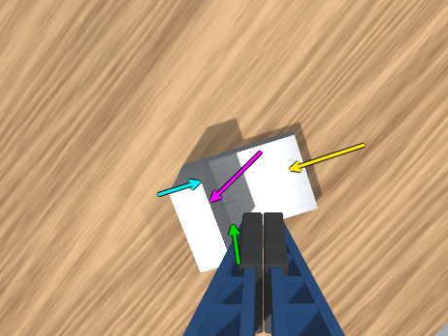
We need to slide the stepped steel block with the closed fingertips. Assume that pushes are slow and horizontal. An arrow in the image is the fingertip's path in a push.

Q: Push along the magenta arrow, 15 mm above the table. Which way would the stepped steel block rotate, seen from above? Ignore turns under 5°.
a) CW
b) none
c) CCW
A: c
